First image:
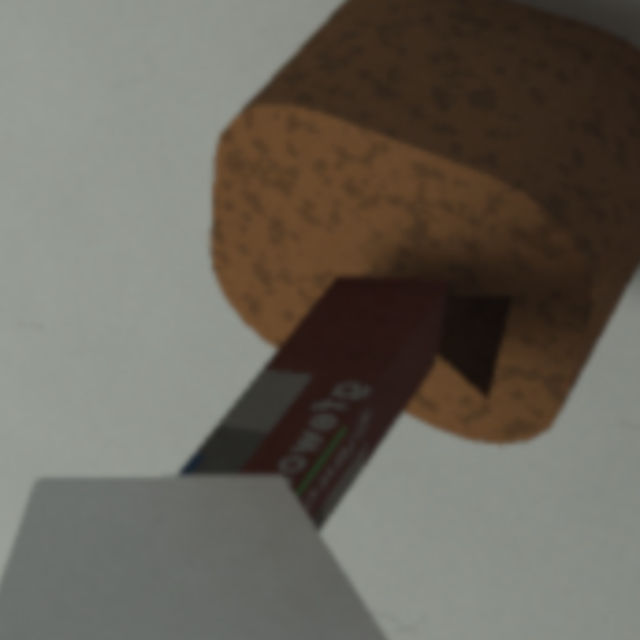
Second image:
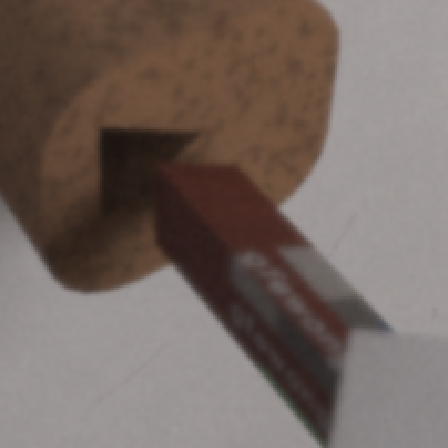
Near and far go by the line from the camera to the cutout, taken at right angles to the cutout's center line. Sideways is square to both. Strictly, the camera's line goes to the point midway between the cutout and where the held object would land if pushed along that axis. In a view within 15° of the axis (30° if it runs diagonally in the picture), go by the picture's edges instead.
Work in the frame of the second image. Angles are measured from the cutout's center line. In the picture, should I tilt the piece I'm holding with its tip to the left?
No

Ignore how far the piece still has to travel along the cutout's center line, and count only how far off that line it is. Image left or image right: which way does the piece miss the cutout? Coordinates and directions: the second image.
Image right

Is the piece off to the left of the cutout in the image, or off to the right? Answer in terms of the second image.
It's off to the right.

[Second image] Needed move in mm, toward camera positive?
4.2 mm

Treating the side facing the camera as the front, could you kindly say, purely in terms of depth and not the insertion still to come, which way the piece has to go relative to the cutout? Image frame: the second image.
Toward the front
